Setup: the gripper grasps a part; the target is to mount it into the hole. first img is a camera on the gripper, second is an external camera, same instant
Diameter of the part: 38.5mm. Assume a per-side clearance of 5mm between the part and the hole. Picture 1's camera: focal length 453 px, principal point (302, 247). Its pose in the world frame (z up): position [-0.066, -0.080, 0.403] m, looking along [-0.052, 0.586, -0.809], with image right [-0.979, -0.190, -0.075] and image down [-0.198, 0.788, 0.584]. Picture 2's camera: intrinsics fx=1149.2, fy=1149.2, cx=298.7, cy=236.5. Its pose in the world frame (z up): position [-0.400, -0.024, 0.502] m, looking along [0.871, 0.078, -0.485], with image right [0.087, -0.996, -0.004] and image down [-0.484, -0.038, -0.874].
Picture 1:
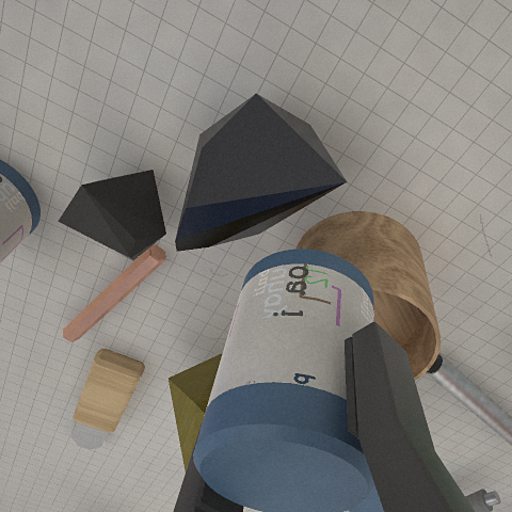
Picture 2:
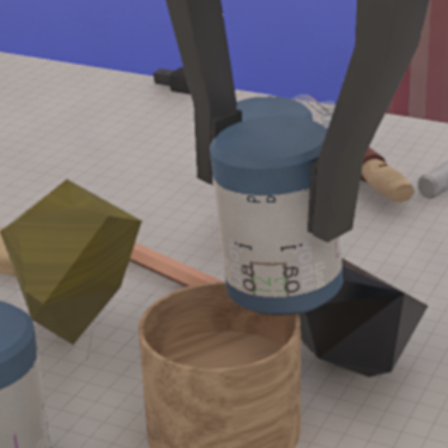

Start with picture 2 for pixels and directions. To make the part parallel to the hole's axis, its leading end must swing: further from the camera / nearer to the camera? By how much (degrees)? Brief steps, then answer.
Leading end at (285, 287)
50 mm back along its center line: (272, 149)
If it were straight, that would be at (283, 150)
The difference has a component of 1.7 px further from the camera
At about 1.35 px/mm, that's 1.7 / 1.35 = 1.3 mm
Its tail end leans asin(1.3 / 50) = 1° that way, so its leading end points nearer to the camera
=> further, 1°

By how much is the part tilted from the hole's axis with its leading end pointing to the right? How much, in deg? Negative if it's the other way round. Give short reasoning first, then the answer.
Leading end at (285, 287)
50 mm back along its center line: (272, 149)
If it were straight, that would be at (283, 150)
The difference has a component of 11.0 px to the left
At about 3.23 px/mm, that's 11.0 / 3.23 = 3.4 mm
Its tail end leans asin(3.4 / 50) = 4° that way, so its leading end points to the right
=> 4

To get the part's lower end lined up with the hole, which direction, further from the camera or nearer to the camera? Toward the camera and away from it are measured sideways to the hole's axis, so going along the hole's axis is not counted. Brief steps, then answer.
Picture 2: leading end at (285, 287), hole at (219, 323)
Picture 1: leading end at (307, 294), hole at (359, 345)
Let g be the gap along the axis, d the offset away from picture 2's camera, and s the offset to the right in picture 2
s ≈ 21.5 mm
In picture 2 it looks 10.7 mm out along the axis: 0.84 g + 0.55 d - 0.02 s = 10.7
In picture 1 it looks -14.7 mm across the axis (right is positive): -0.99 d + 0.15 s = -14.7
Solving: g = 1.4 mm, d = 18.1 mm
=> nearer
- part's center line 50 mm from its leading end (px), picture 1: (285, 462)
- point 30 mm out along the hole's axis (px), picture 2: (215, 241)
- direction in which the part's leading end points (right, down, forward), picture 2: [0.07, 0.88, 0.46]
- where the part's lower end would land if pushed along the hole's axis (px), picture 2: (285, 291)
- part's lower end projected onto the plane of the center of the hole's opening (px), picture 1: (308, 291)

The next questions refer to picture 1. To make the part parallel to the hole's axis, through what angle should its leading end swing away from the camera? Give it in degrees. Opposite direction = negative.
4
